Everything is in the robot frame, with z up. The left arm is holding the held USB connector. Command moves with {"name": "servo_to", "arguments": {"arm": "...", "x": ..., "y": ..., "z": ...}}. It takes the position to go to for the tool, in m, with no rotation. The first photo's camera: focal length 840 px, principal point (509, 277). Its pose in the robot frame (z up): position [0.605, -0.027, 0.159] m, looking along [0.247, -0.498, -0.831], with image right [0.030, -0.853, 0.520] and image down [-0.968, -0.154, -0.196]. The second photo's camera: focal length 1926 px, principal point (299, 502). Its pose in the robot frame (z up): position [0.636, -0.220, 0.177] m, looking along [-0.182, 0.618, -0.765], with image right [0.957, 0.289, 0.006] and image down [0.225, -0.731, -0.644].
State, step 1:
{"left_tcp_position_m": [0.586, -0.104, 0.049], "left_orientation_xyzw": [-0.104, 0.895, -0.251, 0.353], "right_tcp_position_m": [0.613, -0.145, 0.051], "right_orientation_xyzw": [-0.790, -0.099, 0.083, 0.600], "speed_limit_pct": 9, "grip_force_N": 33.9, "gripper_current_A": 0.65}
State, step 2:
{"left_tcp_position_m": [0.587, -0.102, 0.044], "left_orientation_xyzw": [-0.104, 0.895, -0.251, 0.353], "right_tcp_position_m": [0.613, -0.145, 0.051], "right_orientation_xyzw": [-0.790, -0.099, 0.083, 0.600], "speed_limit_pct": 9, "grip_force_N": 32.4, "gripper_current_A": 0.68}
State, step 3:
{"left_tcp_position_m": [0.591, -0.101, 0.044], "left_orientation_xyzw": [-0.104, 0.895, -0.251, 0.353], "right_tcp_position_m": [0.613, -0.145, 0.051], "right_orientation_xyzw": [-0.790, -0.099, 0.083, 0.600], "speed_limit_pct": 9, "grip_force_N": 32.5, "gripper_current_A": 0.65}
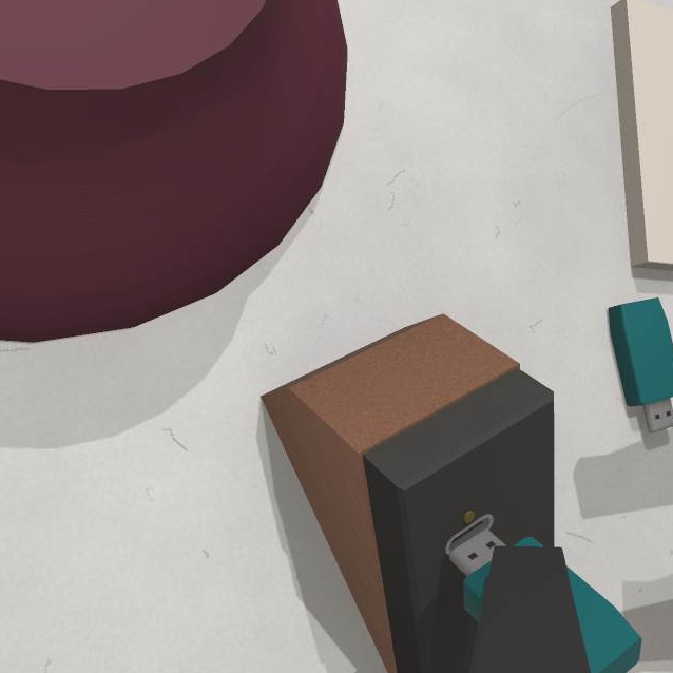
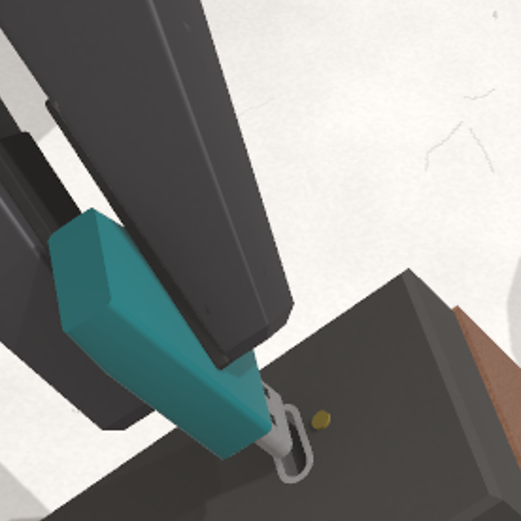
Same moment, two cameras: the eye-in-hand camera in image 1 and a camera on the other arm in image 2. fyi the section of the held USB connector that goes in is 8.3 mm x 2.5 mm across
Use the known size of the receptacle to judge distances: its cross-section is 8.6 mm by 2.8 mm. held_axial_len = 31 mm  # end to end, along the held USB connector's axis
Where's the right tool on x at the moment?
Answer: 0.613 m
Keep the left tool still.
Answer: {"name": "servo_to", "arguments": {"arm": "left", "x": 0.591, "y": -0.101, "z": 0.044}}
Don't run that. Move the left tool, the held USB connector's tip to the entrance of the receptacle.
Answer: {"name": "servo_to", "arguments": {"arm": "left", "x": 0.592, "y": -0.102, "z": 0.043}}
